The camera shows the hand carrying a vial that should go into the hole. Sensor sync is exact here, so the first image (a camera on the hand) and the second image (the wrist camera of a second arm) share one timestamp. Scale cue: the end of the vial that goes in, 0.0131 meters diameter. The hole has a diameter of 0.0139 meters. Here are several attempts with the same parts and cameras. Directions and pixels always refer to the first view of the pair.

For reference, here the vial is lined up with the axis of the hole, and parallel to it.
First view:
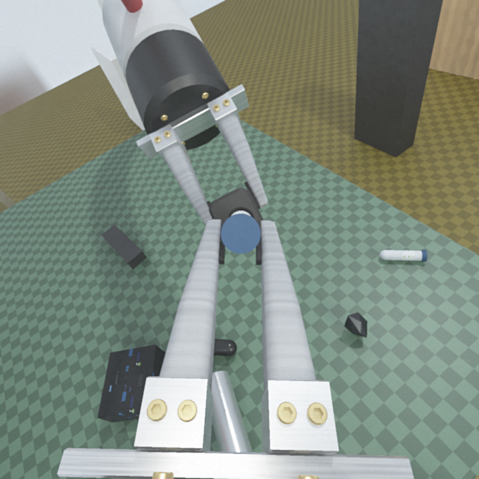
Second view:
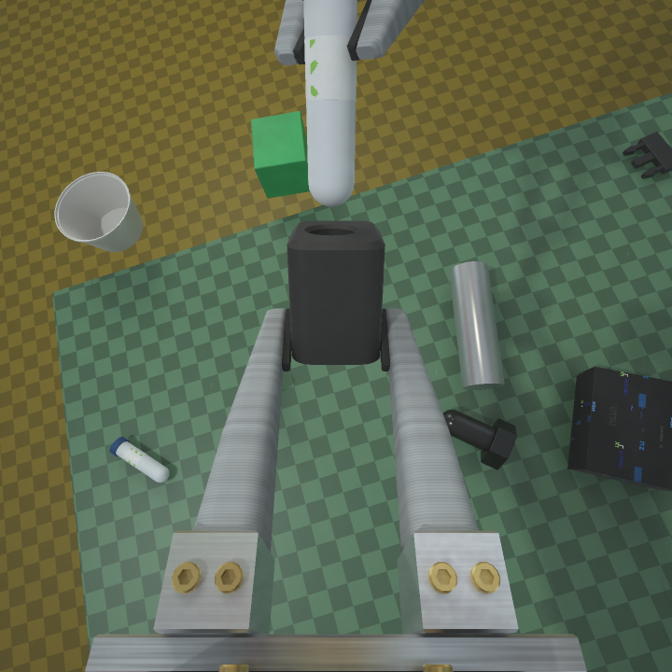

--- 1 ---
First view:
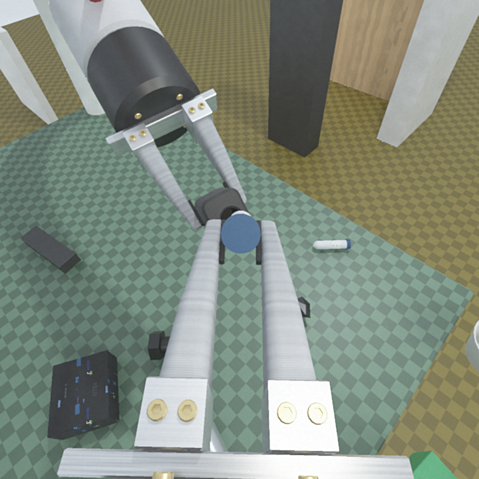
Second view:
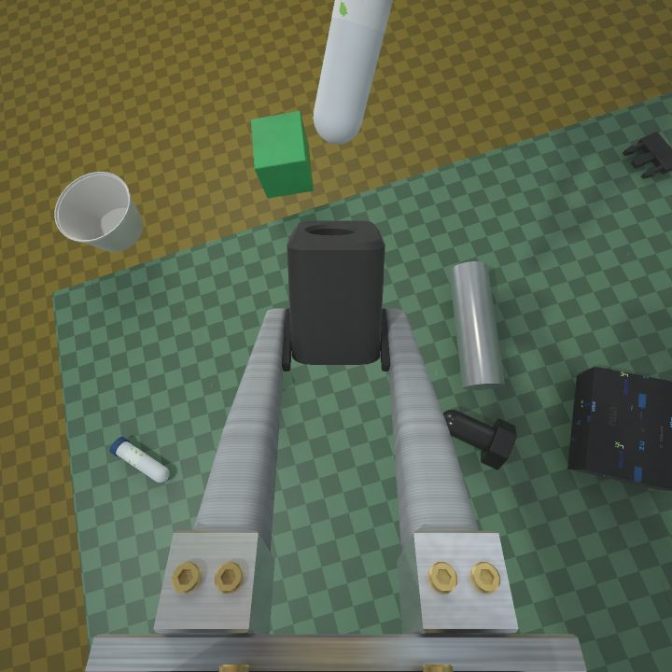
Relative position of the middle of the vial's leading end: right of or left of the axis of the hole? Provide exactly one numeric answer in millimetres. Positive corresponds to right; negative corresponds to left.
0
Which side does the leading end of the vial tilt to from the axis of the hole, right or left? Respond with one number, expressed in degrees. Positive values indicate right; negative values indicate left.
16
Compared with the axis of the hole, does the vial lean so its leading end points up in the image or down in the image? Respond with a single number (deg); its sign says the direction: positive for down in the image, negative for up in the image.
1
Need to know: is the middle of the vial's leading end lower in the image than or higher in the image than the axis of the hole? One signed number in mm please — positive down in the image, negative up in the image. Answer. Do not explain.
0
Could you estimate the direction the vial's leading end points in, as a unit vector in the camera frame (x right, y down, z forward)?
[0.01, -0.15, 0.99]
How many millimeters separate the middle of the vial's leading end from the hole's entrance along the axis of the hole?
24 mm

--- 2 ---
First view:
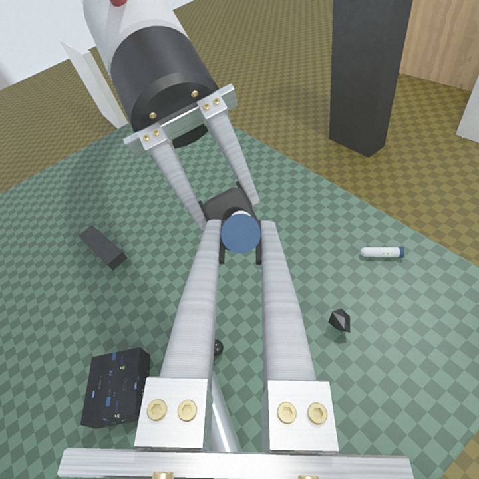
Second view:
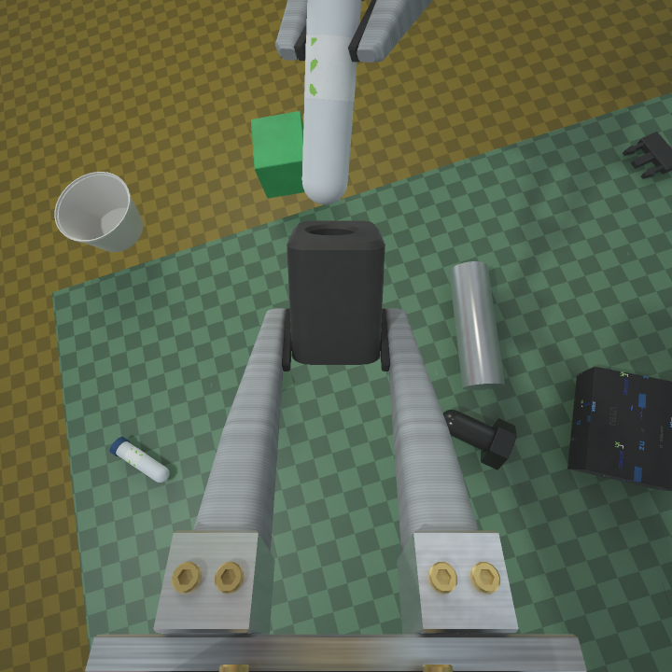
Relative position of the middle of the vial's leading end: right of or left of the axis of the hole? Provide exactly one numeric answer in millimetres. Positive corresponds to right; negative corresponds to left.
3
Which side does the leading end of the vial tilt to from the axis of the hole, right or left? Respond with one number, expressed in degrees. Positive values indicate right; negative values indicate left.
4
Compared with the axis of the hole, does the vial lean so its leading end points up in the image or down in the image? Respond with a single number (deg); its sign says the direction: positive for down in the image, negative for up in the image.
0
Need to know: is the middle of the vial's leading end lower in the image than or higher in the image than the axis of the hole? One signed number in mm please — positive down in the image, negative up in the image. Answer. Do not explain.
0
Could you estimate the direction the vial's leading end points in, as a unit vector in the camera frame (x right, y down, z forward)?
[0.01, -0.15, 0.99]
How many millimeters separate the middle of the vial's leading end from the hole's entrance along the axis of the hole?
7 mm

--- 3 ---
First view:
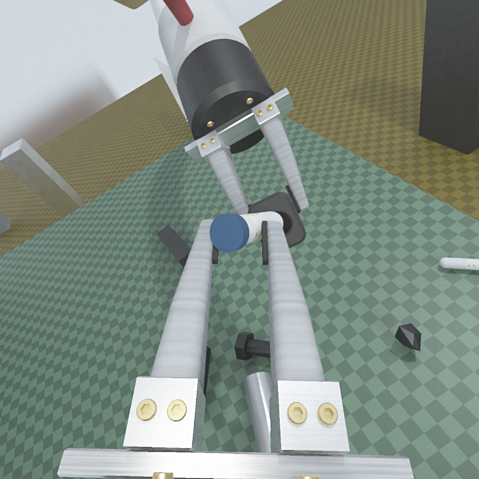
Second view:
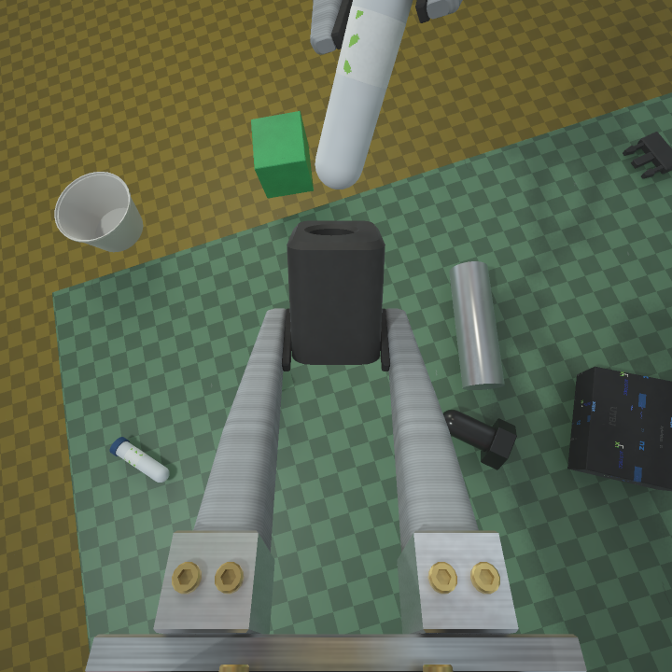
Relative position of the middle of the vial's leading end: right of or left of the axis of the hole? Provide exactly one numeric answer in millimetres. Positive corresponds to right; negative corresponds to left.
-2
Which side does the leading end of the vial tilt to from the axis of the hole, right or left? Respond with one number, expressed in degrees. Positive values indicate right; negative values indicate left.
17
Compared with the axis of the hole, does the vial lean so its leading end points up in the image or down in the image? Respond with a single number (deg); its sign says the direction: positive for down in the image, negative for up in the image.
0
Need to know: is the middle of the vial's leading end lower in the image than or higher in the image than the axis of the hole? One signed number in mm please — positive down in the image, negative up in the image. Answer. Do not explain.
-2
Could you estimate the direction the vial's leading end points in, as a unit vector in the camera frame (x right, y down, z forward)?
[0.46, -0.12, 0.88]
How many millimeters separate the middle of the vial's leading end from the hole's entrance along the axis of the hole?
12 mm

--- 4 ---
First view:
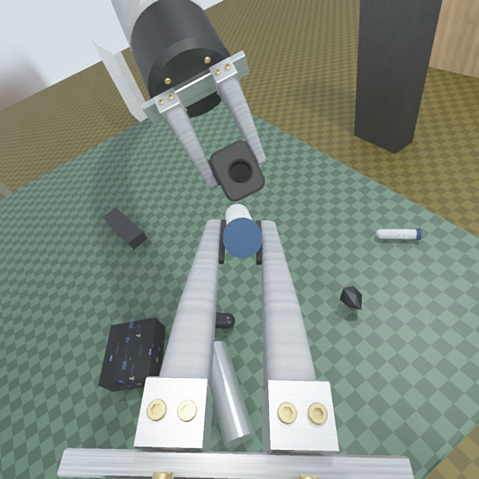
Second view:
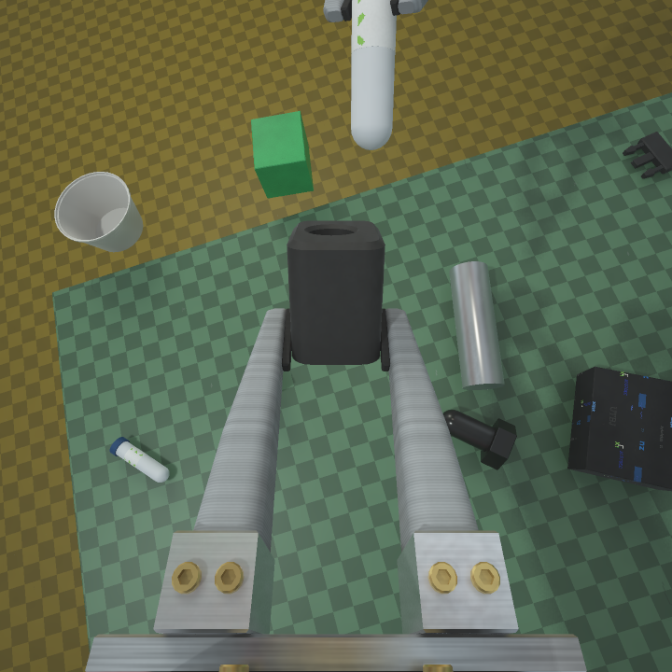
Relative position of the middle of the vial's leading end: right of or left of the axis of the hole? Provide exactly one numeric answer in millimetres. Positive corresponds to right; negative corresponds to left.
-2
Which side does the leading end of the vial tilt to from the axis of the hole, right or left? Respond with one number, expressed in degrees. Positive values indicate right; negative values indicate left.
-3
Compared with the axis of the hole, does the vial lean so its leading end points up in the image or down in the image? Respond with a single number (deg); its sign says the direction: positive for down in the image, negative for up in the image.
-7
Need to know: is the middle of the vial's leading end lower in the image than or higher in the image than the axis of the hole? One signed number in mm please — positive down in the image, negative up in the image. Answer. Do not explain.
25
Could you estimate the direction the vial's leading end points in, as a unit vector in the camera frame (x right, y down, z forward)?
[-0.05, -0.27, 0.96]
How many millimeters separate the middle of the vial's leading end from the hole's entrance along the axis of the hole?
21 mm
